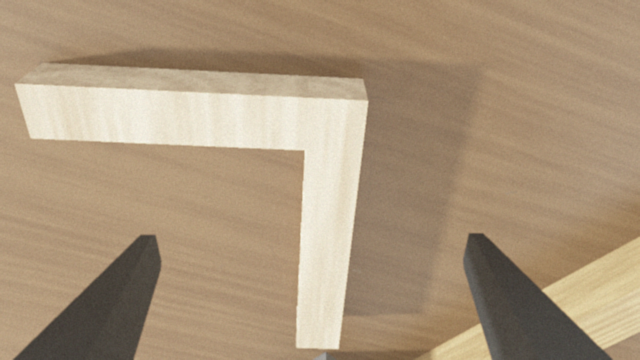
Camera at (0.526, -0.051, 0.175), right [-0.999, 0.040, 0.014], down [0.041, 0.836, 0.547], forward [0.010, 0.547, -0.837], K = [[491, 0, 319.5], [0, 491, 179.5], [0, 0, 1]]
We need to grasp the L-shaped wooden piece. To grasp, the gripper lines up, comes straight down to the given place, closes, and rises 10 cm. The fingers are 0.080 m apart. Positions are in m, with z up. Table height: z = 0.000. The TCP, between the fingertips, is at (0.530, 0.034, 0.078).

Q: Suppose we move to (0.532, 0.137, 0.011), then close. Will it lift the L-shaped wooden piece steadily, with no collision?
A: Yes.

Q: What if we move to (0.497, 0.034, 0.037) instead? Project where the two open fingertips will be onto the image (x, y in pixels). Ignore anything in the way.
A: (291, 161) and (533, 160)

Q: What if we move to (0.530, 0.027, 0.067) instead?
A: (163, 204) and (458, 203)

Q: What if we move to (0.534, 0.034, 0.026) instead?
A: (186, 150) and (415, 149)

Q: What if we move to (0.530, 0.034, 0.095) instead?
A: (138, 298) and (485, 296)
